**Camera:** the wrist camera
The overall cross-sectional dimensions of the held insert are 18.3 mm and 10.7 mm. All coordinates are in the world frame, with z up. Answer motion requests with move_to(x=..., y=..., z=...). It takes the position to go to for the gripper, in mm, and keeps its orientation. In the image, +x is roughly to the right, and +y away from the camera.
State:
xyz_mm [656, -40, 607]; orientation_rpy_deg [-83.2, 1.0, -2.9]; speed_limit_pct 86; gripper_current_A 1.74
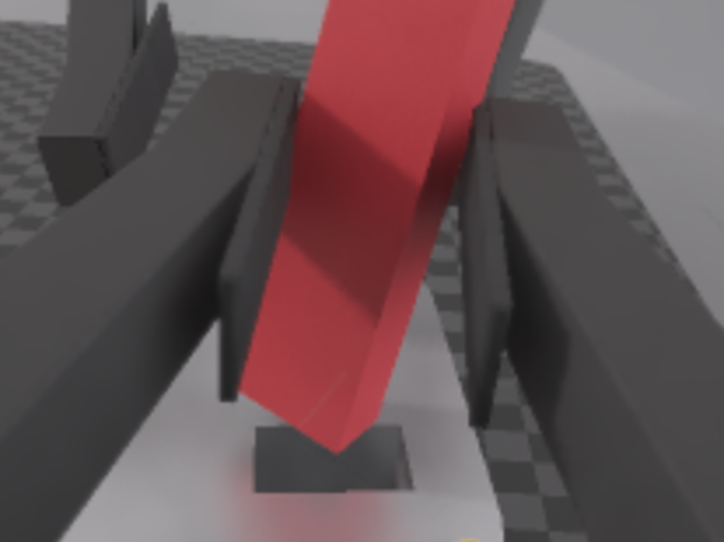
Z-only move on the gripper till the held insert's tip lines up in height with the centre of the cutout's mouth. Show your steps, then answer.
Now at [656, -40, 607]
Move by [0, 0, -5]
x: 656 + 0 = 656
y: -40 + 0 = -40
z: 607 - 5 = 602
Answer: move_to(x=656, y=-40, z=602)
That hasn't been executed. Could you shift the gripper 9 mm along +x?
move_to(x=665, y=-40, z=607)
